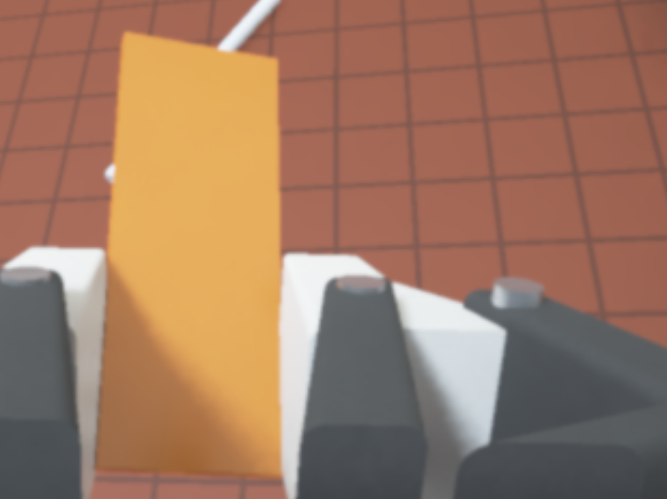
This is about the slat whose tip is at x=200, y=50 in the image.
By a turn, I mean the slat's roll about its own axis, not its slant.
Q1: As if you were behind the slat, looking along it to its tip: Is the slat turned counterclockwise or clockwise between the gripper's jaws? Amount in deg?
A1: 12.9° clockwise
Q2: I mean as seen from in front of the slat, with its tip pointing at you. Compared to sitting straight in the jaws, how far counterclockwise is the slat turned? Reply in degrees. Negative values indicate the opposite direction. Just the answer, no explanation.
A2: 12.9
